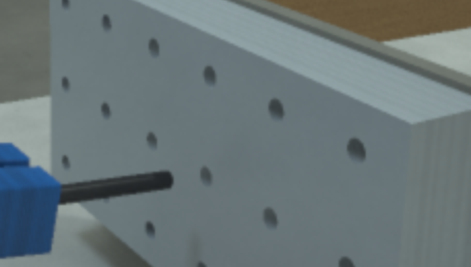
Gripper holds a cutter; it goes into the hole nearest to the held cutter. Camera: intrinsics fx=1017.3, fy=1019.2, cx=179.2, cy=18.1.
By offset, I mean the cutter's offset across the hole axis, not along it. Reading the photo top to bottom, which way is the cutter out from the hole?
Toward the top
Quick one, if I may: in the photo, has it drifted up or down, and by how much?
Up, 1 mm
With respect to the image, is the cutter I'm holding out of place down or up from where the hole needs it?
up
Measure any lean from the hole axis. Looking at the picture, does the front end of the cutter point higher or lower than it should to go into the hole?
lower
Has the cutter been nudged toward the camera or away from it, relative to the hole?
Away from it
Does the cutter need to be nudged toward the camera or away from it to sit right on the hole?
Toward it
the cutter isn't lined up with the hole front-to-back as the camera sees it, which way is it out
back, away from the camera
